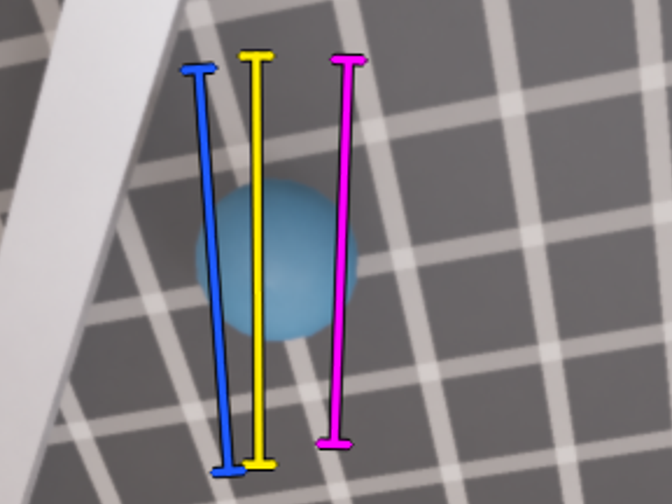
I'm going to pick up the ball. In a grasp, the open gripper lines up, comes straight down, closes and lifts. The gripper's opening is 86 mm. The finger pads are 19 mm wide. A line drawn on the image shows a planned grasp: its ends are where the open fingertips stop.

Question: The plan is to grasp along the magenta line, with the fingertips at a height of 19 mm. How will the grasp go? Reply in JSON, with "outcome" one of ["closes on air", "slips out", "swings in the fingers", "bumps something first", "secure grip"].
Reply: {"outcome": "secure grip"}
